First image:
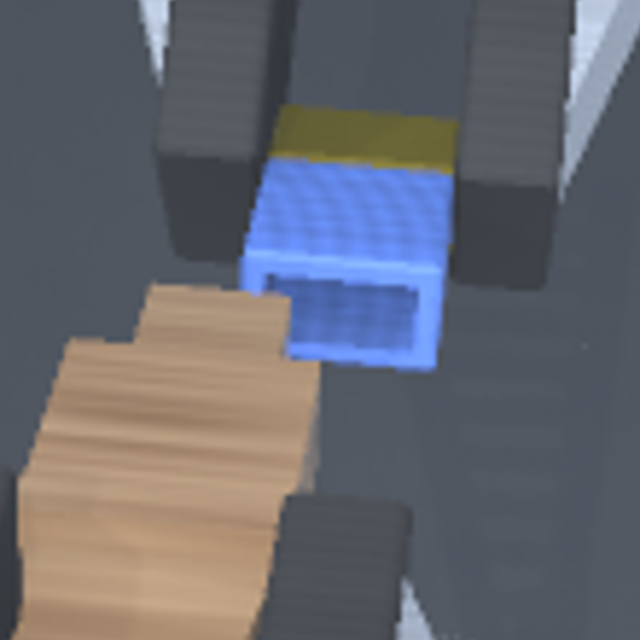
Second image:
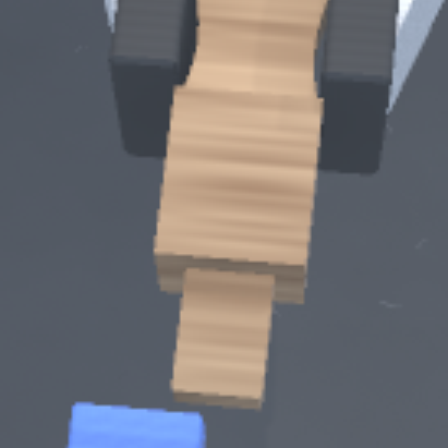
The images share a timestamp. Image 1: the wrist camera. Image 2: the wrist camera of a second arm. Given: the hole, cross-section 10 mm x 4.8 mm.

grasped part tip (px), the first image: [220, 313]
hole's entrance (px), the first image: [339, 313]
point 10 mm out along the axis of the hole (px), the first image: [325, 389]
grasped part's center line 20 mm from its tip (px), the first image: [177, 485]
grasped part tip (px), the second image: [216, 400]
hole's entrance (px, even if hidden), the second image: [140, 418]
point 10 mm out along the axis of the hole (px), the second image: [151, 323]
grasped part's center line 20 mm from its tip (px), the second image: [237, 215]
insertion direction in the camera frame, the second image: [-0.11, 0.98, -0.18]
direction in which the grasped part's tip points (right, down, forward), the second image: [-0.11, 0.97, -0.21]
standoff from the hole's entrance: 2 mm
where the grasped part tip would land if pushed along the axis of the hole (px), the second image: [214, 423]
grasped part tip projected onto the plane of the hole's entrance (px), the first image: [225, 296]
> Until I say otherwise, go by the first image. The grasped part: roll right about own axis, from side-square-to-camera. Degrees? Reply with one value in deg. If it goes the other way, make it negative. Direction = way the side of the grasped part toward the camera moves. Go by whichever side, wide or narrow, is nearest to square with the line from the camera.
-11
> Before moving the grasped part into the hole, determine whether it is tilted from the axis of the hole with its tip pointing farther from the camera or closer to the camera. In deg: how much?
2 deg closer
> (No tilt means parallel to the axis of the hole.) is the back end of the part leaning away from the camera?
yes
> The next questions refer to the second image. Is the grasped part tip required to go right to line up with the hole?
no
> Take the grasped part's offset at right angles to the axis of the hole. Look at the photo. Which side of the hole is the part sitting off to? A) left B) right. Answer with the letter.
B
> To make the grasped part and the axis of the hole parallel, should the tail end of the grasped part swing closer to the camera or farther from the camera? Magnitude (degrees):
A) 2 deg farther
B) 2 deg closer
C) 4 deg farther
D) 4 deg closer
B
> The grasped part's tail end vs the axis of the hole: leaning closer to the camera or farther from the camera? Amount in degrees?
2 deg farther
